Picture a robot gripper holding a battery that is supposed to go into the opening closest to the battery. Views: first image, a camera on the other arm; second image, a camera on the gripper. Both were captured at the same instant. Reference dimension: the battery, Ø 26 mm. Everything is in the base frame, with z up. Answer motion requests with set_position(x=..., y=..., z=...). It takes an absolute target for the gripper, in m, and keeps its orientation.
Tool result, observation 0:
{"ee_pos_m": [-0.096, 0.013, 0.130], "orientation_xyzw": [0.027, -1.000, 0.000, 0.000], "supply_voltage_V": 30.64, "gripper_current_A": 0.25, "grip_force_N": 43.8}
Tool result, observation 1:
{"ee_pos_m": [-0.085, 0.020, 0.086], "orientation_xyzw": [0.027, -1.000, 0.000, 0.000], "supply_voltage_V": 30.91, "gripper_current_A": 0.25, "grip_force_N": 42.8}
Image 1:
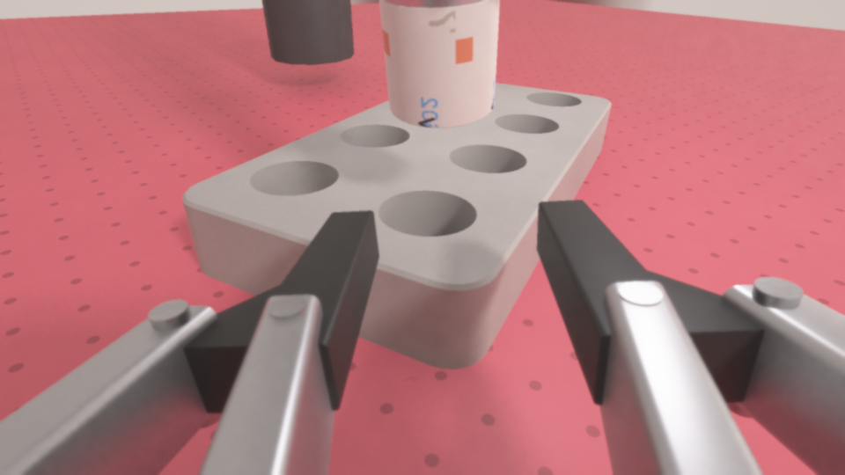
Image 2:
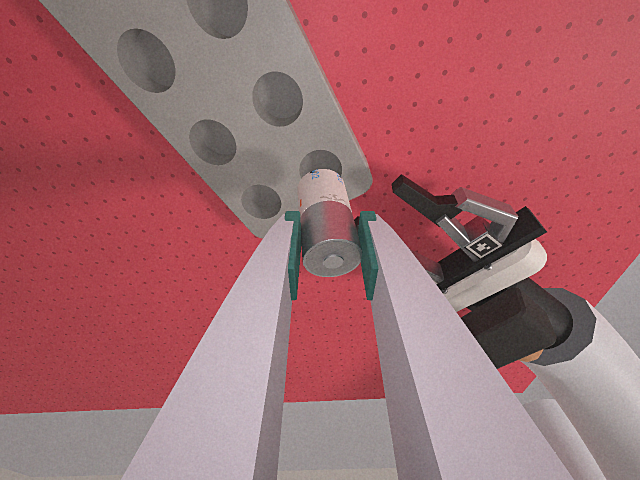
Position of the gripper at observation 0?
[-0.096, 0.013, 0.130]
